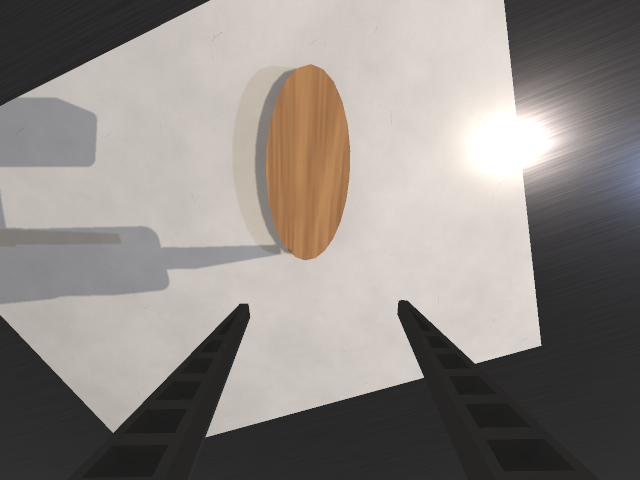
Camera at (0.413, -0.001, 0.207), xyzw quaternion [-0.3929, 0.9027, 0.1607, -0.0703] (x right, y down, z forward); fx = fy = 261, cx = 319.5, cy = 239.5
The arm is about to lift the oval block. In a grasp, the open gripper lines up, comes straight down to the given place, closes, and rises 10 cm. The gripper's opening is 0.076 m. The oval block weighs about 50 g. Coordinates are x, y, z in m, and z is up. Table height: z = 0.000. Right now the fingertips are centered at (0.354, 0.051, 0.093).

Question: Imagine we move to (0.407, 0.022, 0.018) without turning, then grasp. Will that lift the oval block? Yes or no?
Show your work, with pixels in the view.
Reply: Open fingertips: (247, 175) and (355, 172)
Their height above the table: 0.018 m
Way in: clear.
Between the pads: nothing. They close 0.005 m short of it.
Answer: No

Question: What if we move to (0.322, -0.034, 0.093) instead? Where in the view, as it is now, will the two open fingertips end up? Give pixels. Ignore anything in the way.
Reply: (422, 246) and (585, 243)

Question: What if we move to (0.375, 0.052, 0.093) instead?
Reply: (217, 284) and (371, 281)
